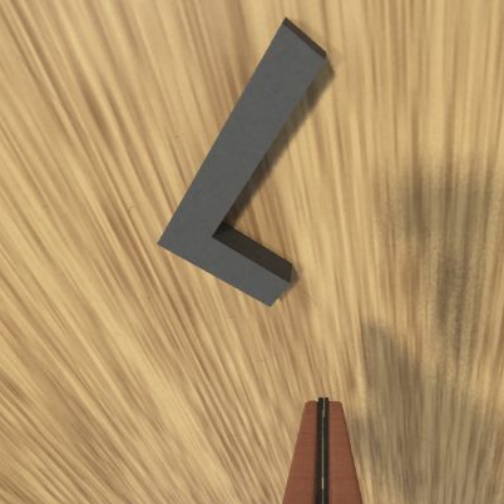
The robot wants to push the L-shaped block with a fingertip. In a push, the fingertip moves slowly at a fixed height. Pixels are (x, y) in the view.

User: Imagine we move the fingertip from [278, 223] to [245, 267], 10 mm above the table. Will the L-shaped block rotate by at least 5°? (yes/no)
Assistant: yes
